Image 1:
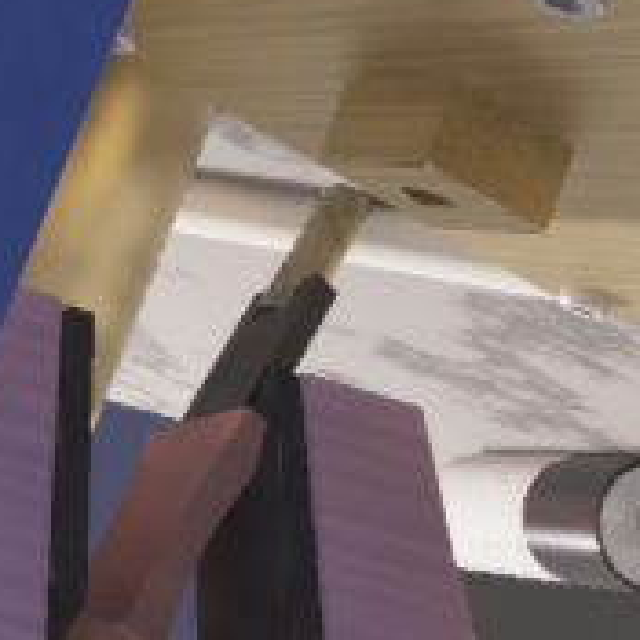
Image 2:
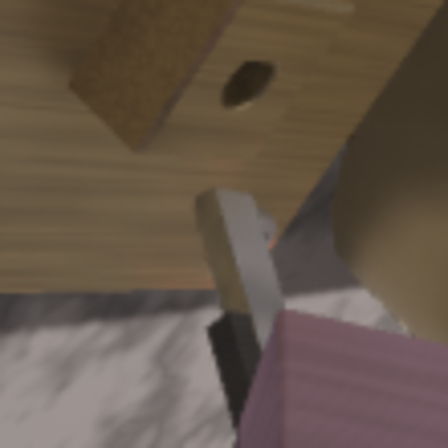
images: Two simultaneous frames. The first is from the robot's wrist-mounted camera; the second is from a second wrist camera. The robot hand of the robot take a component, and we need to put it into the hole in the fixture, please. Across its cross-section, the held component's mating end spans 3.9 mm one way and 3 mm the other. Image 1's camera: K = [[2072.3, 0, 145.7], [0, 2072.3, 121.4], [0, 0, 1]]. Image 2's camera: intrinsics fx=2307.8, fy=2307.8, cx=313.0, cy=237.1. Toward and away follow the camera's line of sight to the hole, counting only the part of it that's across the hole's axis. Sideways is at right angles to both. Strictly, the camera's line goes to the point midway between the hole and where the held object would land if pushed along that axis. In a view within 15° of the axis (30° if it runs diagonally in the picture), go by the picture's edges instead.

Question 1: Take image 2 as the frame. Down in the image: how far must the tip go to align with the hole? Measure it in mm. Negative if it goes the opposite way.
-6.4
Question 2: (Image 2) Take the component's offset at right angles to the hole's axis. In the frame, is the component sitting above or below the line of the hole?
Below
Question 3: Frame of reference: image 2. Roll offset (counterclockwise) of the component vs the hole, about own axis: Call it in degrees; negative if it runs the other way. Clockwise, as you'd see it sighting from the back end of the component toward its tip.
+5
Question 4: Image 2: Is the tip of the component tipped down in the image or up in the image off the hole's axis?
up
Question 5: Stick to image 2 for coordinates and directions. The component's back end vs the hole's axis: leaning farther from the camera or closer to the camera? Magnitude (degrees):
closer, 6°
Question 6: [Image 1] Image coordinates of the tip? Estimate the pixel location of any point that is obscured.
(349, 201)
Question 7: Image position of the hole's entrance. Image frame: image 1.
(428, 200)
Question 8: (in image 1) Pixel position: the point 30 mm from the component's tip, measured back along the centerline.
(159, 530)
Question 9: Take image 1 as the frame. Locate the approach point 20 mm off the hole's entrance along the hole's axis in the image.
(338, 456)
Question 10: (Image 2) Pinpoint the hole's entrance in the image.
(250, 81)
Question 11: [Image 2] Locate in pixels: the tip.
(221, 199)
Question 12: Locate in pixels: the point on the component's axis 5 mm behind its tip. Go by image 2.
(242, 268)
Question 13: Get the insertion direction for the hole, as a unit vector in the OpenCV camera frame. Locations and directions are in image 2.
[-0.65, -0.64, 0.42]
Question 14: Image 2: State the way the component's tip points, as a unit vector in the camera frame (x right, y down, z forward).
[-0.26, -0.85, 0.46]
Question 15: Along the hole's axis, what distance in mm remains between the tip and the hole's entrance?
3.1 mm
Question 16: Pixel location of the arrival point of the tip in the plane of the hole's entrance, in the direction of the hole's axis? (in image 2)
(190, 167)
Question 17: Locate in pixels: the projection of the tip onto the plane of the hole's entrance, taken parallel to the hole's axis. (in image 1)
(363, 162)
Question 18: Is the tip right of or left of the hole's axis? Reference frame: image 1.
left
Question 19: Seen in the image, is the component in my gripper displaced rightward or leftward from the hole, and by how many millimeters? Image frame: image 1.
Leftward, 5.3 mm
